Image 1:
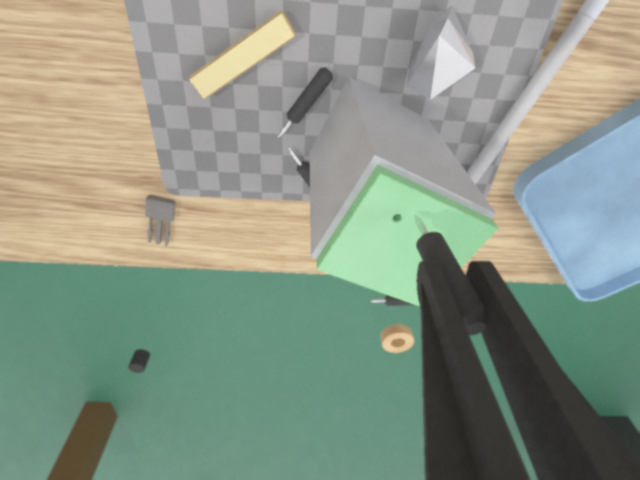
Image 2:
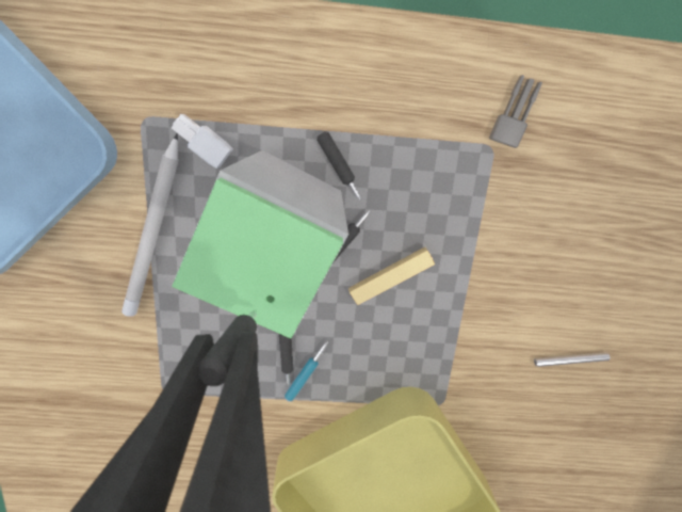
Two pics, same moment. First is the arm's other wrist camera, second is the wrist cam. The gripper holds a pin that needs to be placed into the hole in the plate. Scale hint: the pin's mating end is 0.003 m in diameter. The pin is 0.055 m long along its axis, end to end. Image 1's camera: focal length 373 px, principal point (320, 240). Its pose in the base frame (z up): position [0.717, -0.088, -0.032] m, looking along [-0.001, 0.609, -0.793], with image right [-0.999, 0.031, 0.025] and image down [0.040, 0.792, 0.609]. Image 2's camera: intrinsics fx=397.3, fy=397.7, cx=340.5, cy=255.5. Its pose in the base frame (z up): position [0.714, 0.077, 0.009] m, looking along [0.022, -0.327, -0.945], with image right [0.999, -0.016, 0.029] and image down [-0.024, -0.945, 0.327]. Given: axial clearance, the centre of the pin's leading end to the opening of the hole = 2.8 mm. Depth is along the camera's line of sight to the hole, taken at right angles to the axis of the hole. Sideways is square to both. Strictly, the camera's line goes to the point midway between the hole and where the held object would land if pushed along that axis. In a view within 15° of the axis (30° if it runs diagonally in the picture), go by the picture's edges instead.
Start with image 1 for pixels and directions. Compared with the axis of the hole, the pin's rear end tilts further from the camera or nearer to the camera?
further

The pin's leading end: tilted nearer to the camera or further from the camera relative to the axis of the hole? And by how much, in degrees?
nearer, 6°

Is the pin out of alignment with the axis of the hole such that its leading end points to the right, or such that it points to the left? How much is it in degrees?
left, 4°

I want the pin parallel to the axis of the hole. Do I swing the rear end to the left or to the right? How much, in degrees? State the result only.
left, 4°

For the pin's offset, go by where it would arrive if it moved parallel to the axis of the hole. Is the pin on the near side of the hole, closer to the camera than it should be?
Yes

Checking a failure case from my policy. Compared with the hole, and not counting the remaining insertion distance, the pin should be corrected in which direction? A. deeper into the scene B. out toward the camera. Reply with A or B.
A

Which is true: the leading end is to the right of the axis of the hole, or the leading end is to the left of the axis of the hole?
right

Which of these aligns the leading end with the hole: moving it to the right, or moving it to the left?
left

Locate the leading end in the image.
(415, 214)

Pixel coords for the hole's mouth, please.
(397, 218)

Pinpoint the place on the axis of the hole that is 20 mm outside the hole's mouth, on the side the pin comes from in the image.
(407, 249)

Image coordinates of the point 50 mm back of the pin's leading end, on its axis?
(468, 316)

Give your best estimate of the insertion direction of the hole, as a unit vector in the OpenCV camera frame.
[-0.03, -0.61, 0.79]

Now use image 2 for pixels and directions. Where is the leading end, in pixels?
(256, 309)

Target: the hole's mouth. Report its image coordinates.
(270, 299)

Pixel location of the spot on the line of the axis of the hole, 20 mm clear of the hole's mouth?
(263, 320)

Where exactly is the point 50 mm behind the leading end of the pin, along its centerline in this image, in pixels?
(214, 368)

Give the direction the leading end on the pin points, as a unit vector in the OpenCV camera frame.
[0.07, -0.26, 0.96]

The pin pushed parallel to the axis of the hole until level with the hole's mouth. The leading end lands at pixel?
(257, 307)

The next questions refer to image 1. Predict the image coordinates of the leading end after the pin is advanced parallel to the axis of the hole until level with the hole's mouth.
(413, 210)

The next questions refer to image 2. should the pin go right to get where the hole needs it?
yes

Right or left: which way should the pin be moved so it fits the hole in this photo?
right

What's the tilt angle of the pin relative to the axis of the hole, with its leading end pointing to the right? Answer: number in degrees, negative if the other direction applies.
7

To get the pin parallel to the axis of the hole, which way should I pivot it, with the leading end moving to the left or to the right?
left
